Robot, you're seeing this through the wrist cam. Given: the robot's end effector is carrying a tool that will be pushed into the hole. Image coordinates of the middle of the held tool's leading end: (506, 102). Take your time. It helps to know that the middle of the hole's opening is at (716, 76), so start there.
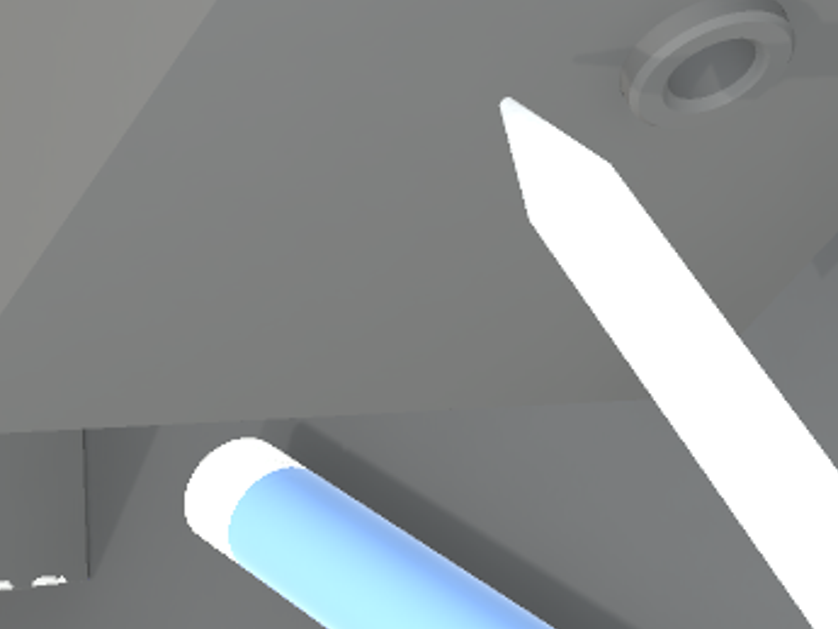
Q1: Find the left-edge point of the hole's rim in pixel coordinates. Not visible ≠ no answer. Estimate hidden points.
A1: (672, 97)
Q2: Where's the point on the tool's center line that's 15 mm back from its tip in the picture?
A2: (652, 307)
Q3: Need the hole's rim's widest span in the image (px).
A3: 96
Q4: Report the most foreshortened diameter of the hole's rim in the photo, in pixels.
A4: 49
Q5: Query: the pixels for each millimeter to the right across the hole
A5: 18.4
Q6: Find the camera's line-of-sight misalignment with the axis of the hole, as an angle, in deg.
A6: 59
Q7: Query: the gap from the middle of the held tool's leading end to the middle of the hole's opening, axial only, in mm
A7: 1
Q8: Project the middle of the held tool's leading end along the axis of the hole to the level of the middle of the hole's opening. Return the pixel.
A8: (495, 80)
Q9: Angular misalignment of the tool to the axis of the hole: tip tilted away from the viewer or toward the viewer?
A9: Away
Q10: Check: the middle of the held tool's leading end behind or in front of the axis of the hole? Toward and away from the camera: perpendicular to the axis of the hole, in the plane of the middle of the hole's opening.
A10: In front
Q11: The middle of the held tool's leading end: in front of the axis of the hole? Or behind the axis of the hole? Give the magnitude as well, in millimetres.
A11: 9 mm in front
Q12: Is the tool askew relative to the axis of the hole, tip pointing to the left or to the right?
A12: Left
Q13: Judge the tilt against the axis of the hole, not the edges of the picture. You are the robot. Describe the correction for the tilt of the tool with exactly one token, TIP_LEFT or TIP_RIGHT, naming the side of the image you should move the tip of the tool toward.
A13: TIP_RIGHT
